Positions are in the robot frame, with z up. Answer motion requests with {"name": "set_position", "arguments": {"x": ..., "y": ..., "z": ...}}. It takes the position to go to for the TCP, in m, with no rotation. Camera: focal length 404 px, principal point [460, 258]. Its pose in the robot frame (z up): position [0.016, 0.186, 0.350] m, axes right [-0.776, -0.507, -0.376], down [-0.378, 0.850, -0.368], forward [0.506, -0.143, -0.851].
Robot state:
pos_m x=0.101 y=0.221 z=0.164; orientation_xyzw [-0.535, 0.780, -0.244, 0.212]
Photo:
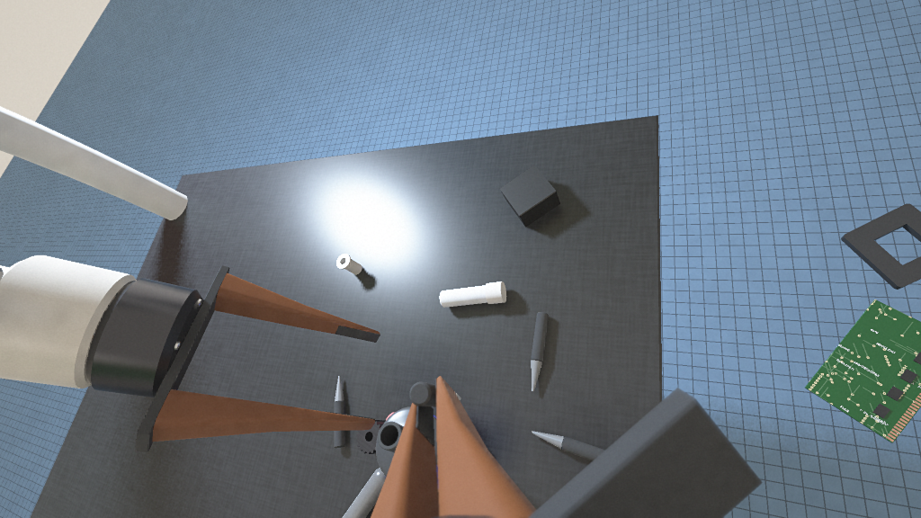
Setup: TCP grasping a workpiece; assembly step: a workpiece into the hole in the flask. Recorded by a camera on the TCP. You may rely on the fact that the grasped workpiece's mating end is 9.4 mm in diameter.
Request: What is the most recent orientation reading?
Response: [-0.535, 0.780, -0.244, 0.212]

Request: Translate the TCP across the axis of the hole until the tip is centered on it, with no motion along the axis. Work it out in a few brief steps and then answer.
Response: Now at x=0.101 y=0.221 z=0.164
Move by x=0.025 y=0.039 z=0.008
x: 0.101 + 0.025 = 0.126
y: 0.221 + 0.039 = 0.260
z: 0.164 + 0.008 = 0.172
So: {"name": "set_position", "arguments": {"x": 0.126, "y": 0.260, "z": 0.172}}
